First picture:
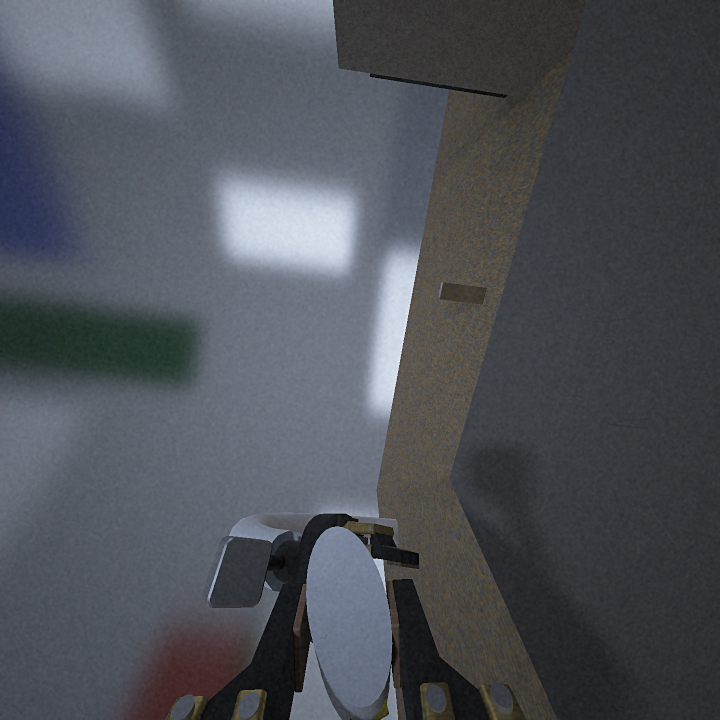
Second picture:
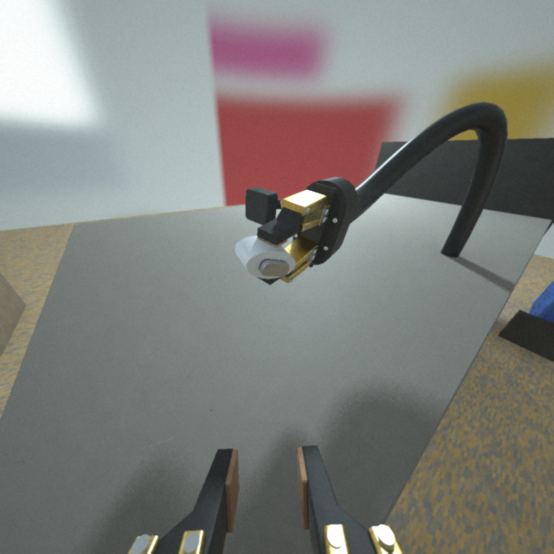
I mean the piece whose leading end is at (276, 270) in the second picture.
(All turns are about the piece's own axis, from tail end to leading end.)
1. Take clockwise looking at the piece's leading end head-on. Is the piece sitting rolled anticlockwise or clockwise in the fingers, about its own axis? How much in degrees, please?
16.4 degrees clockwise

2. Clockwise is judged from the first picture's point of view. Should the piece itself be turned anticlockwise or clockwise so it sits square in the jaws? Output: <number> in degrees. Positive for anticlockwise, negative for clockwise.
-16.4

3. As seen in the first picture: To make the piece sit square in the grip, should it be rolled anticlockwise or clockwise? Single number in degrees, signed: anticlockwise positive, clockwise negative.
-16.4

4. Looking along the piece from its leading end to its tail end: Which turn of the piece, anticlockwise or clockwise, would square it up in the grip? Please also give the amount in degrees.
16.4 degrees anticlockwise

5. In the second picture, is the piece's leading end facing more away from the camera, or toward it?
toward
